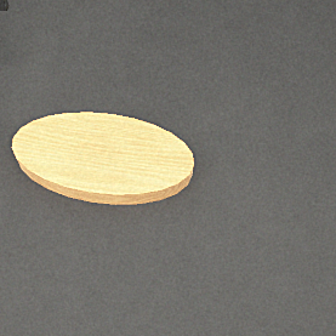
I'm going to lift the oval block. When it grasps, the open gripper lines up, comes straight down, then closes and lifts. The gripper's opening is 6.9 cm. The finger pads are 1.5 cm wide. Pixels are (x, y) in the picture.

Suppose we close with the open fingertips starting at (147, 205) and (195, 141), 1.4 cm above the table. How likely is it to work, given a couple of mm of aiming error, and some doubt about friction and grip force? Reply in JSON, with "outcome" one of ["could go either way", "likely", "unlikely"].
{"outcome": "unlikely"}
